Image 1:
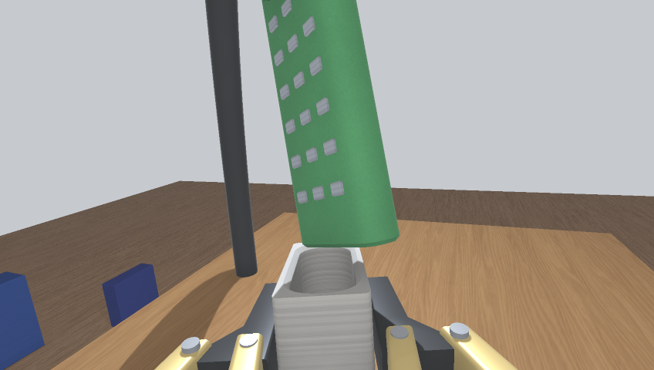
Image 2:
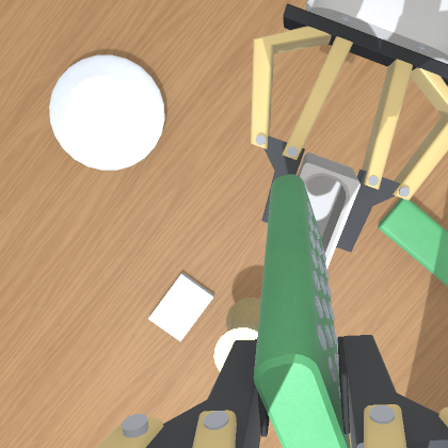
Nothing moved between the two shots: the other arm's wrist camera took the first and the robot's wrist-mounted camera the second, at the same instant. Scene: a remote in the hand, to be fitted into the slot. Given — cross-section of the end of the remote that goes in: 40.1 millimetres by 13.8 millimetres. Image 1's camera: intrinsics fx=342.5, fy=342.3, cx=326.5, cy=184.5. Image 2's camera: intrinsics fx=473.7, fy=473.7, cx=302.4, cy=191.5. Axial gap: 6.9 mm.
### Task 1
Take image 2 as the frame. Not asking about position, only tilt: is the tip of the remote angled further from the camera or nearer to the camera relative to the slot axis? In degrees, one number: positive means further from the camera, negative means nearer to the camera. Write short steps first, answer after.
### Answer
Tip at (298, 217)
50 mm back along its center line: (300, 285)
If it were straight, that would be at (293, 258)
The difference has a component of 27.3 px further from the camera
At about 2.95 px/mm, that's 27.3 / 2.95 = 9.3 mm
Its back end leans asin(9.3 / 50) = 11° that way, so its tip points nearer to the camera
Answer: -11

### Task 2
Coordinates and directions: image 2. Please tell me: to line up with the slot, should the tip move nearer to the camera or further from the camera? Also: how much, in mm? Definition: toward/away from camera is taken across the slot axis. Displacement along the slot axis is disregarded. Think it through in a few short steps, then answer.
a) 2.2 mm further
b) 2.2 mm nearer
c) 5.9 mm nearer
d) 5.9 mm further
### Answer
Image 2: tip at (298, 217), slot at (312, 227)
Image 1: tip at (346, 243), slot at (323, 262)
Let g be the gap along the axis, d the offset away from image 2's camera, and s the offset to the right in image 2
s ≈ -6.4 mm
In image 2 it looks -4.1 mm out along the axis: 0.28 g + 0.96 d + 0.05 s = -4.1
In image 1 it looks 5.2 mm out along the axis: 0.95 g + 0.31 d - 0.08 s = 5.2
Solving: g = 6.9 mm, d = -5.9 mm
Answer: d

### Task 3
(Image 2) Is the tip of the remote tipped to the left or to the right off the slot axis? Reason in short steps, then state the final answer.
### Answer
Tip at (298, 217)
50 mm back along its center line: (300, 285)
If it were straight, that would be at (293, 258)
The difference has a component of 8.9 px to the right
At about 3.13 px/mm, that's 8.9 / 3.13 = 2.8 mm
Its back end leans asin(2.8 / 50) = 3° that way, so its tip points to the left
Answer: Left

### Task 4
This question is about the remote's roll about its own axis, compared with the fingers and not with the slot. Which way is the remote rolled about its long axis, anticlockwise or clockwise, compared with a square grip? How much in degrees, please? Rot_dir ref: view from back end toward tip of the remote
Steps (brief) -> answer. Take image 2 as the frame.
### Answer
Across its tip, its midline runs from (285, 220) to (311, 213)
Square in the fingers, that would run from (284, 218) to (311, 216)
So it's rolled about 13° anticlockwise
Answer: 13° anticlockwise

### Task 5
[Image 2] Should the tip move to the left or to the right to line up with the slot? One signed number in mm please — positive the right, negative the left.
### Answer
6.4

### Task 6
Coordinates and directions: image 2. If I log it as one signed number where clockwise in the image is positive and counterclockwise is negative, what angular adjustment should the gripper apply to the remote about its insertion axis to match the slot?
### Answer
36°
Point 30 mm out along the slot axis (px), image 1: (317, 171)
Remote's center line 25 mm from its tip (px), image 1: (333, 165)
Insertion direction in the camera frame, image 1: [0.07, 0.99, 0.10]
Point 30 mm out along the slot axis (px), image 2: (312, 249)
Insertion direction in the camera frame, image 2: [0.02, -0.21, 0.98]
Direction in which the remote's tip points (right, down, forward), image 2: [-0.03, -0.39, 0.92]
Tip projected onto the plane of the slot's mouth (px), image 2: (298, 213)
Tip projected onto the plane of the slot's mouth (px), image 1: (347, 264)
